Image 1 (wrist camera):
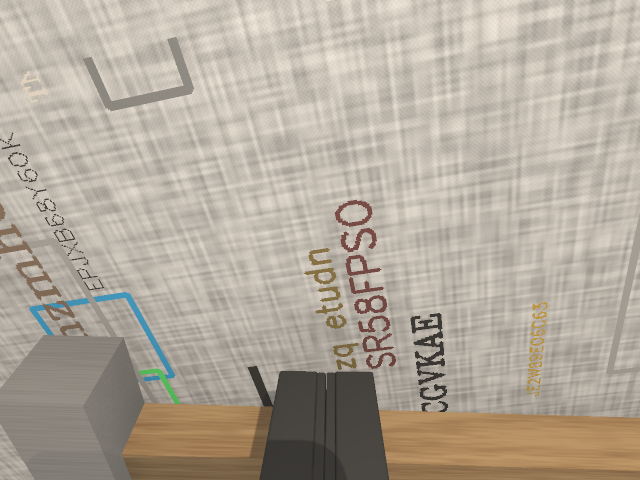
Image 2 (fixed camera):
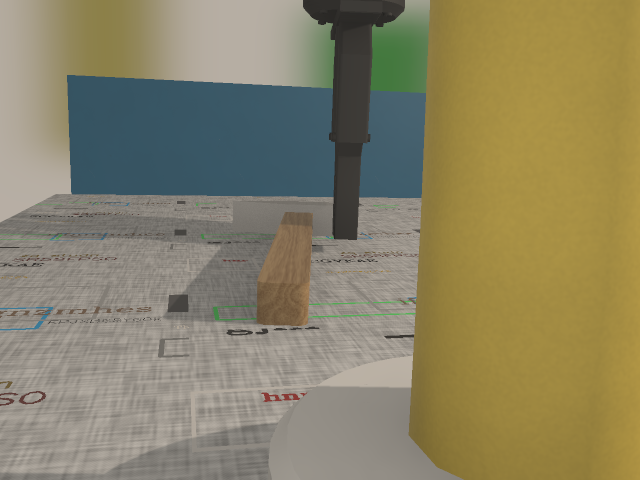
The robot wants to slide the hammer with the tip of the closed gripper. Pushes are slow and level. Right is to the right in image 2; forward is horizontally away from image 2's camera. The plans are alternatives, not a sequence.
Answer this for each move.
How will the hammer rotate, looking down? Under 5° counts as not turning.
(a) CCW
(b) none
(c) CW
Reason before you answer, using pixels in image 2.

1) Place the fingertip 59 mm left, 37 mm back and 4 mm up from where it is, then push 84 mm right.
Center of mass: (302, 221)
Path: (241, 237) to (391, 242)
Looking along the push, its line passes 87 mm right of the center of mass.
Pushing on the right turns it counterclockwise.
Answer: a

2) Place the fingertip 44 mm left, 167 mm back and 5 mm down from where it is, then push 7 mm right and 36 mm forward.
Center of mass: (302, 221)
Path: (237, 325) to (266, 298)
Looking along the push, its line passes 26 mm right of the center of mass.
The fingertip meets that side 34° from head-on, so it slides along it, and the force ends up near the center of mass.
Answer: b
